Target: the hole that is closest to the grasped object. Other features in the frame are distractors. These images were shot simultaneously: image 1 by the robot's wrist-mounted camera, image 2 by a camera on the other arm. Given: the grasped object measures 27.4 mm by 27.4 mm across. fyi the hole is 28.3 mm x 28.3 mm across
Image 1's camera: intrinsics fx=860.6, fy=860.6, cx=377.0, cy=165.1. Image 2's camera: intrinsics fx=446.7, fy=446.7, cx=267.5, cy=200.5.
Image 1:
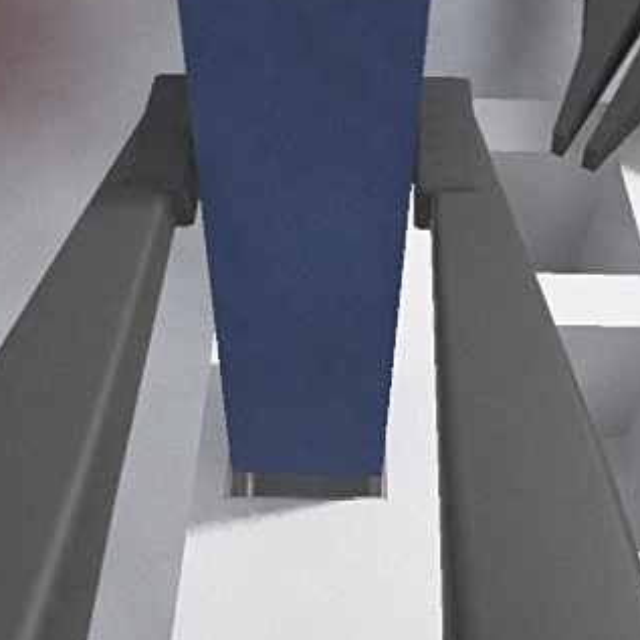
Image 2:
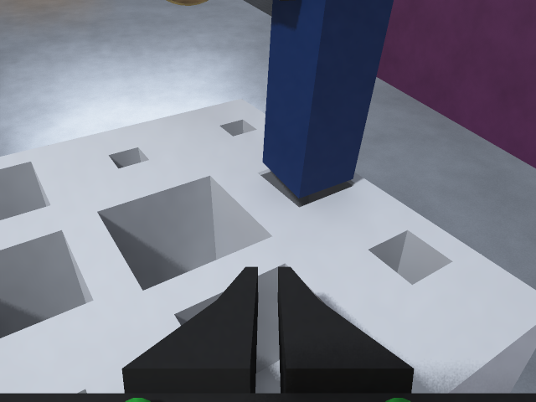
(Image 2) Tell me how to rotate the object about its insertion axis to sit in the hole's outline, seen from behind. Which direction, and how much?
Counterclockwise, 2 degrees
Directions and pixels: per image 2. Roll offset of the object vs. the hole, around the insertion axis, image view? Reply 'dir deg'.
cw 2
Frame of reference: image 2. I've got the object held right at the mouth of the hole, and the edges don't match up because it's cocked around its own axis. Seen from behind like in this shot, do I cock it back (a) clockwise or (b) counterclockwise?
b
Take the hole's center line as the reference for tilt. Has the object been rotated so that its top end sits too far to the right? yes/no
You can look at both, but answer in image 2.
yes
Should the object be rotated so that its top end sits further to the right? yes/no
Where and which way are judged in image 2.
no
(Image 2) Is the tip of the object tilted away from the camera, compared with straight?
Yes
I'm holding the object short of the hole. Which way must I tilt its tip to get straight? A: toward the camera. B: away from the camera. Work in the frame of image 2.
A
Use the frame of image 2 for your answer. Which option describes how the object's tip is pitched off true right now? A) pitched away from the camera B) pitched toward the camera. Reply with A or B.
A
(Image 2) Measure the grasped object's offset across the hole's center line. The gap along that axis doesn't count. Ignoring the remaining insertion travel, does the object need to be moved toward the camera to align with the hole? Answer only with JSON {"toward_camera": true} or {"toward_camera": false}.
{"toward_camera": false}
